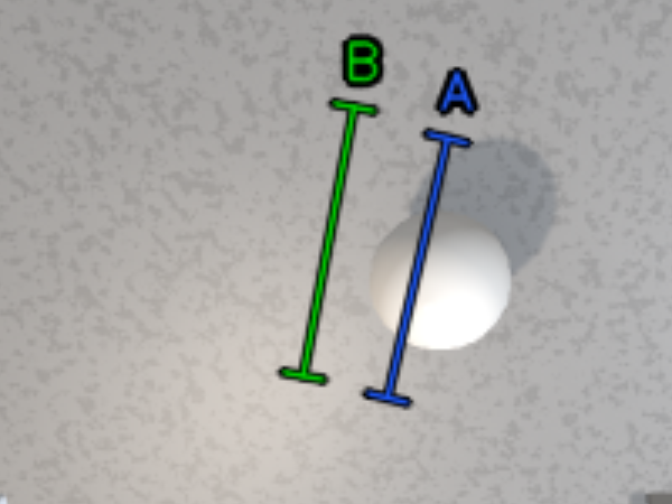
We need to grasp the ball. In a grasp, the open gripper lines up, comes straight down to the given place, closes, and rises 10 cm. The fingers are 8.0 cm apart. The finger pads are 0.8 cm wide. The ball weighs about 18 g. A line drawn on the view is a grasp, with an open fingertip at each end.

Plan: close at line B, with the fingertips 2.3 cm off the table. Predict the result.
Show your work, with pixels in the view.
Open fingertips: (303, 376) and (354, 107)
Way in: clear.
Between the pads: nothing. They close 0.8 cm to the side of it.
Answer: The fingers miss it, and close on air.
